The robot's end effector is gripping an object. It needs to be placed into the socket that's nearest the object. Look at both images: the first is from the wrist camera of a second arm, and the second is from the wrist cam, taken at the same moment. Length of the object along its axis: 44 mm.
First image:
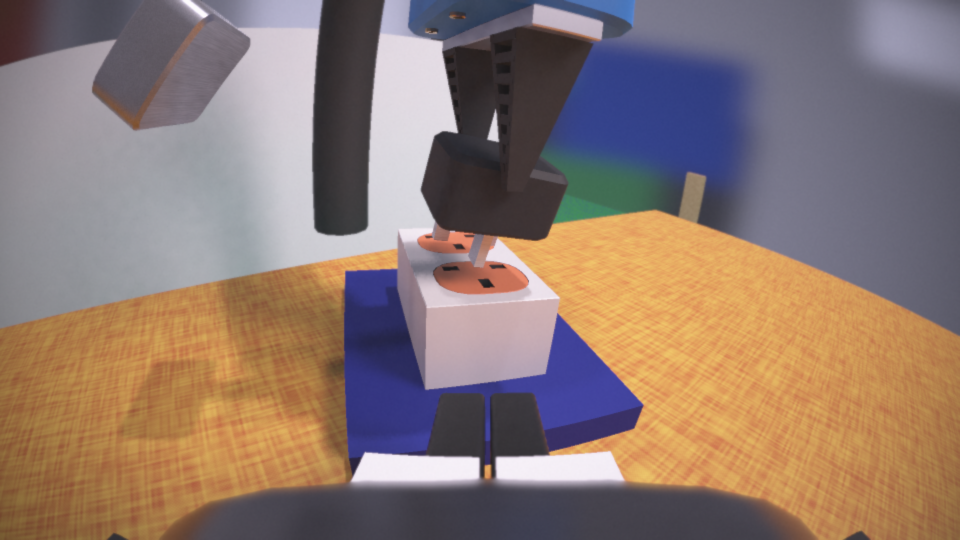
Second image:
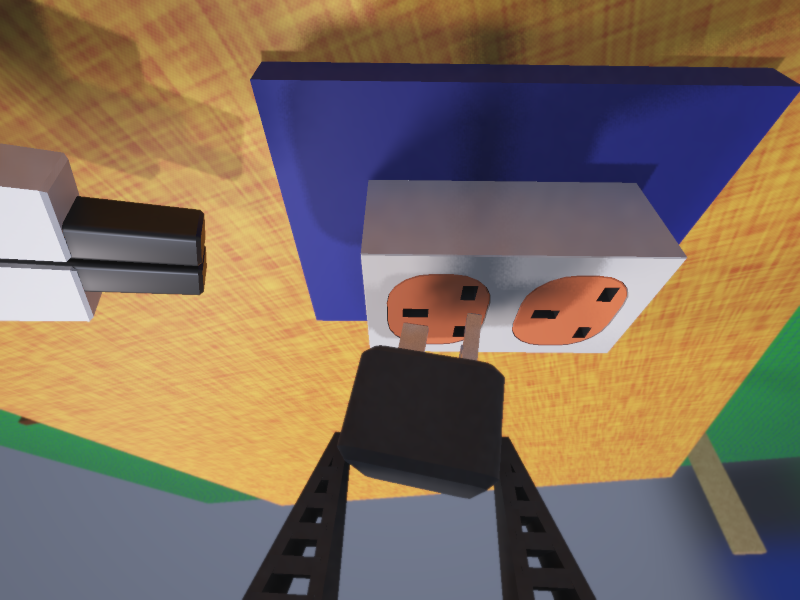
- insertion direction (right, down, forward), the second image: [0.01, -0.77, 0.64]
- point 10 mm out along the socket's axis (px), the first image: x=482, y=253
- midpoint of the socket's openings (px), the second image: x=437, y=313
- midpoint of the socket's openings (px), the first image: x=480, y=275
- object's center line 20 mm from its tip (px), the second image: x=429, y=390
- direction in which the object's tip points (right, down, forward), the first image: [-0.28, 0.83, 0.48]
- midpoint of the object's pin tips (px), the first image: x=469, y=252
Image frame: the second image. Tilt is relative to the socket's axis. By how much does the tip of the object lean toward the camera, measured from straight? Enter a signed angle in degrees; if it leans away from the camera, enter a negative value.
8°
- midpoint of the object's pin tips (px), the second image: x=439, y=329
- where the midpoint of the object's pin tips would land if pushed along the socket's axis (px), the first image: x=468, y=276
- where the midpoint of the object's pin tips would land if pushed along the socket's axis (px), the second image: x=437, y=303
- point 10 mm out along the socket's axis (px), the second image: x=438, y=337
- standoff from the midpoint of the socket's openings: 11 mm
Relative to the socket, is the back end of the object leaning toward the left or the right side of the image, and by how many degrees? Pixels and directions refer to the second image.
Toward the left side, 12 degrees
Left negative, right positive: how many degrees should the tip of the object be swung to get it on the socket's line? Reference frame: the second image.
-12°
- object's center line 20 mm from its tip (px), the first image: x=483, y=209
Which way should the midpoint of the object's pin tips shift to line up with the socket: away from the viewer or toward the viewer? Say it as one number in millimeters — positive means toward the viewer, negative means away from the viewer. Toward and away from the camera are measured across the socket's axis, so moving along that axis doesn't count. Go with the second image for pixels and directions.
-6
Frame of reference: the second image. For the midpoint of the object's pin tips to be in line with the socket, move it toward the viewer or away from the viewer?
away
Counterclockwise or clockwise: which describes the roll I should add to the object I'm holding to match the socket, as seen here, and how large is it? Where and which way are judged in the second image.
Clockwise, 3°.
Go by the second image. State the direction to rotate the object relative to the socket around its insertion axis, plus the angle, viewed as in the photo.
clockwise, 3°
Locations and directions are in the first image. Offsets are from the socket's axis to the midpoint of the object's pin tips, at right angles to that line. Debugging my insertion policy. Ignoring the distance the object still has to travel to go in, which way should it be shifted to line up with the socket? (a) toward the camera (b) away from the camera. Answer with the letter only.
b
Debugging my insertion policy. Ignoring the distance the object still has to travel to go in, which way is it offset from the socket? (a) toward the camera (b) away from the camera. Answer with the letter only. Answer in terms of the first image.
a
